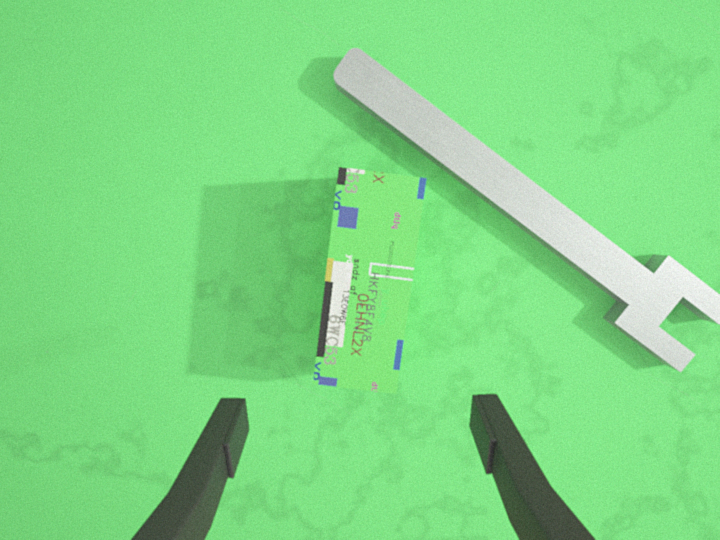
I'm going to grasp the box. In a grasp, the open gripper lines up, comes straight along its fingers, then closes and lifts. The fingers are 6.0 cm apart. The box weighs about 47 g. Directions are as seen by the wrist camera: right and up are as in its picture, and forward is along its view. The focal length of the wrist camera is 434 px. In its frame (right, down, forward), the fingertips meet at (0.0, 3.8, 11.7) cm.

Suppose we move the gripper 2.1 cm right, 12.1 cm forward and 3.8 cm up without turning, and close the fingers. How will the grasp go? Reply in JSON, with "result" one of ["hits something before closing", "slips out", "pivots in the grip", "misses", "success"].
{"result": "hits something before closing"}

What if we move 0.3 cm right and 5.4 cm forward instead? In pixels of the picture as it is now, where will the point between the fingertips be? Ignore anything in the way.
(367, 367)

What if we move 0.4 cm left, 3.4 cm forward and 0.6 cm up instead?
(349, 363)

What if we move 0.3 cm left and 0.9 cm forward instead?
(350, 401)

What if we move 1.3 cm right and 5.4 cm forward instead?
(393, 367)

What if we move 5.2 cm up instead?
(359, 220)

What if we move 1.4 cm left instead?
(306, 411)

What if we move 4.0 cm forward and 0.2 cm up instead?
(359, 370)
